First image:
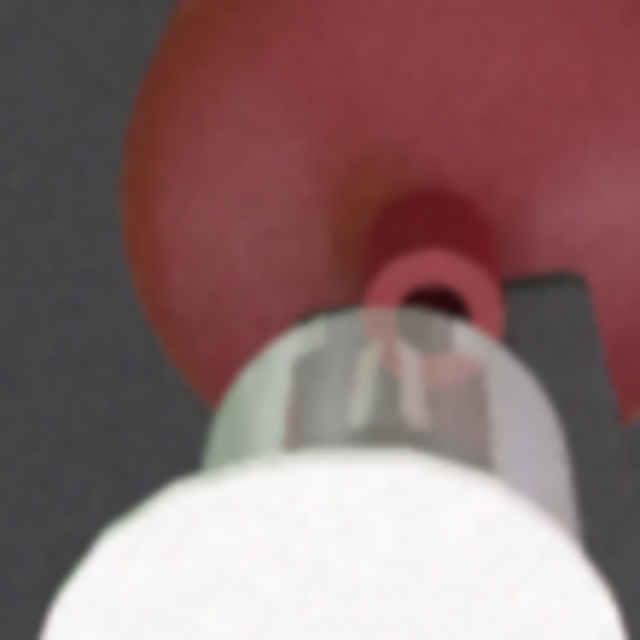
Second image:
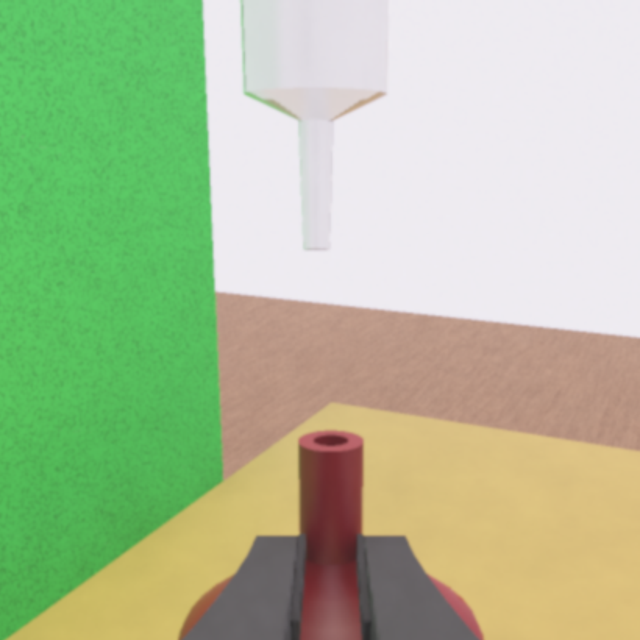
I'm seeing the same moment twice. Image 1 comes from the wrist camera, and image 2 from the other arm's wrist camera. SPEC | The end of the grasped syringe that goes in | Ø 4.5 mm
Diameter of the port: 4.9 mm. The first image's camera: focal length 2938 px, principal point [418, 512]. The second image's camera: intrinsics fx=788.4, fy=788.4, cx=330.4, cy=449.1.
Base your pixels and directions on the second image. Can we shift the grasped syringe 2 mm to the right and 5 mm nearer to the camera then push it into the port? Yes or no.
Yes. It's already straight, so go ahead.
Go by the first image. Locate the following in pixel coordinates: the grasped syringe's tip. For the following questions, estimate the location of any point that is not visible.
[388, 371]
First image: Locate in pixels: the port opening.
[433, 319]
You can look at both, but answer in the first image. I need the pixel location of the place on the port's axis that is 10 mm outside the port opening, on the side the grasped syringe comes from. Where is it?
[434, 365]
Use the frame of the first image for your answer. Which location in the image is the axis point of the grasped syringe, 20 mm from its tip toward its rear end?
[386, 491]
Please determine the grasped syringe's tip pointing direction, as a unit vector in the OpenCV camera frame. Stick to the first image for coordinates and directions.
[0.00, -0.34, 0.94]
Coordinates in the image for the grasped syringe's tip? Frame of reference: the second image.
[316, 249]
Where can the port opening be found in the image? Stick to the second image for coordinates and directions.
[330, 440]
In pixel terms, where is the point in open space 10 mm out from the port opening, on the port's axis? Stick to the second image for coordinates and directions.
[330, 369]
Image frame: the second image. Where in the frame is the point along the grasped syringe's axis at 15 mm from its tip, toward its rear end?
[315, 127]
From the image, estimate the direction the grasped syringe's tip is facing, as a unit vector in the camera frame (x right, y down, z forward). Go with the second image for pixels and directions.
[0.00, 0.94, 0.33]
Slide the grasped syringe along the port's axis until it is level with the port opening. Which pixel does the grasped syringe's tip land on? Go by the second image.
[317, 429]
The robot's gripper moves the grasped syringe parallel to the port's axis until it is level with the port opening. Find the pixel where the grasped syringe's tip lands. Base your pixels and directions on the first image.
[391, 254]
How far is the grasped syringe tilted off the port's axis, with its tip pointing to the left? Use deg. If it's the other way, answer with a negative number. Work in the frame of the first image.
0
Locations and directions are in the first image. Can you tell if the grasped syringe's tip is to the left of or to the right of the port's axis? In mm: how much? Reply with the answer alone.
3 mm left
